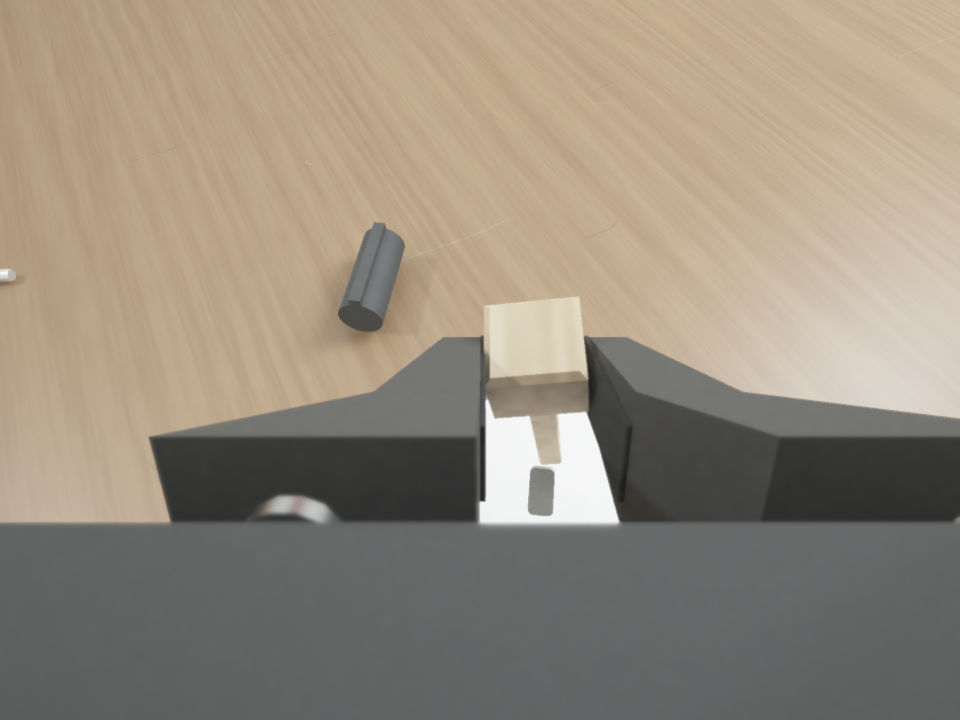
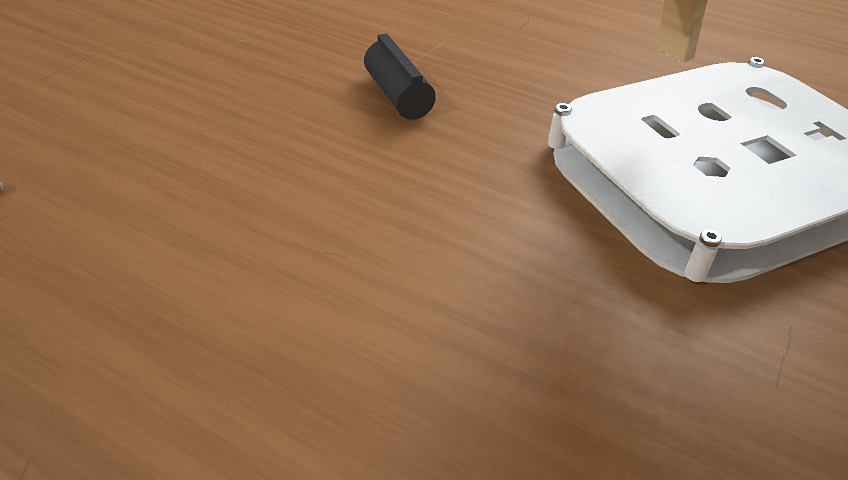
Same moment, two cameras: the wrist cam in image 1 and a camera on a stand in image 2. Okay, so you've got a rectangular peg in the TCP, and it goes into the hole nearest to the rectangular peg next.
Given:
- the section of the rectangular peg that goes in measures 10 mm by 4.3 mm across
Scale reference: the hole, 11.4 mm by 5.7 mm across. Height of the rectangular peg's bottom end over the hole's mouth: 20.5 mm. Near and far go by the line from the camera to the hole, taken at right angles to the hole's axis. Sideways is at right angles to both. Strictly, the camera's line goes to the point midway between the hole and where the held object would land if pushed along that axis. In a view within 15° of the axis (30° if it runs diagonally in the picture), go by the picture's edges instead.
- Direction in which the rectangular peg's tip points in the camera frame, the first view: [0.16, 0.51, 0.84]

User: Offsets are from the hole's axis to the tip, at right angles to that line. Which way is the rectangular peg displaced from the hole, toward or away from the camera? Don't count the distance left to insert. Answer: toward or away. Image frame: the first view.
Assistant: away
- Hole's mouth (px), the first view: (541, 490)

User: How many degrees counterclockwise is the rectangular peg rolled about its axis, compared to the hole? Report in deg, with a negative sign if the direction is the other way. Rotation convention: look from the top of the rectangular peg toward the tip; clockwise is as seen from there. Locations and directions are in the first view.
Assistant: 6.0

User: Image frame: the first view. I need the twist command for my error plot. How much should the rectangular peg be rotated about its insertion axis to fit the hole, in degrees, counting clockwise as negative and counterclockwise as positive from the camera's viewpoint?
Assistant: -6.0°
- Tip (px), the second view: (674, 54)
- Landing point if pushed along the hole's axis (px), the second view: (653, 121)
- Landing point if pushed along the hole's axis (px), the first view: (543, 477)
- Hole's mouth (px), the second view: (660, 126)
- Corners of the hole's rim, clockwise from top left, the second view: (639, 118), (654, 114), (682, 135), (666, 139)
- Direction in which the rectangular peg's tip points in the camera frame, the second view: [0.07, 0.69, 0.72]
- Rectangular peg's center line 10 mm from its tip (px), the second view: (681, 19)
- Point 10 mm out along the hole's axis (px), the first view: (544, 474)
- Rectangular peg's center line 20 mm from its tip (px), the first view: (541, 392)
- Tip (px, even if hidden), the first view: (549, 441)
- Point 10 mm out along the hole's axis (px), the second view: (670, 95)
